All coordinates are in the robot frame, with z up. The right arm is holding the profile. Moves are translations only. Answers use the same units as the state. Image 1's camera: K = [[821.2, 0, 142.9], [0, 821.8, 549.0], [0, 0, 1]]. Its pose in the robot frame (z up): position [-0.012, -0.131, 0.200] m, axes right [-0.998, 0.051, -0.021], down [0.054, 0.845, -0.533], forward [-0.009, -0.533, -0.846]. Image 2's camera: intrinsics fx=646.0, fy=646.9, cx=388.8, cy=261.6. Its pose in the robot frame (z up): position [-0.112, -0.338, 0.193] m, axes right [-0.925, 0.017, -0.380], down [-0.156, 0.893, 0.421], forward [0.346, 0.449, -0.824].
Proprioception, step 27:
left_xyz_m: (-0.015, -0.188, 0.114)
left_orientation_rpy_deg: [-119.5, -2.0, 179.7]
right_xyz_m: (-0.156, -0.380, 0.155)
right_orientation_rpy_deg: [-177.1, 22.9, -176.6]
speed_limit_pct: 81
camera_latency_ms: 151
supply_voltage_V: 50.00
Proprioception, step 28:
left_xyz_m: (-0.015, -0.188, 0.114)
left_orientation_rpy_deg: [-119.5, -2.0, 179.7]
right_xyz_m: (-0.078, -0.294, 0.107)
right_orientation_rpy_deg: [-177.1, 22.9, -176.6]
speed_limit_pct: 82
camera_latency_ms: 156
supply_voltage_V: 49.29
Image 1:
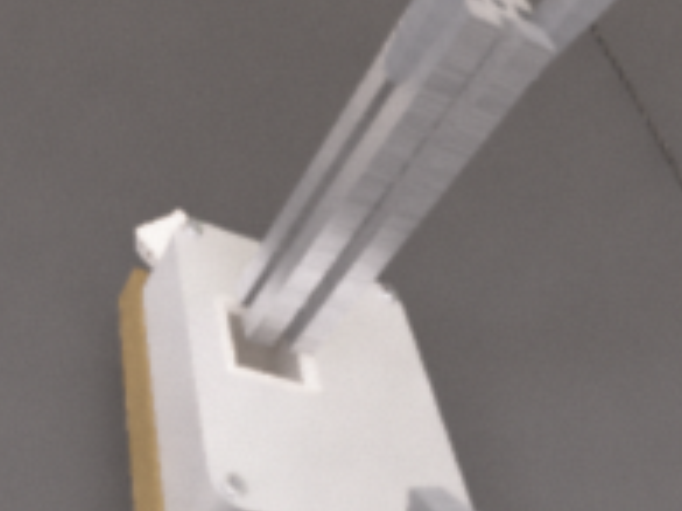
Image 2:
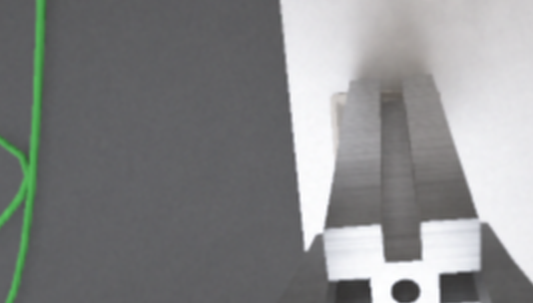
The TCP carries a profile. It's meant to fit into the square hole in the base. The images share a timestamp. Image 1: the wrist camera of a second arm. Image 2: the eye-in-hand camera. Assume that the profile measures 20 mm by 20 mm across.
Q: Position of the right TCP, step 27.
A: (-0.156, -0.380, 0.155)
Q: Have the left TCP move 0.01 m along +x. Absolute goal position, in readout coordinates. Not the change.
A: (-0.005, -0.188, 0.114)
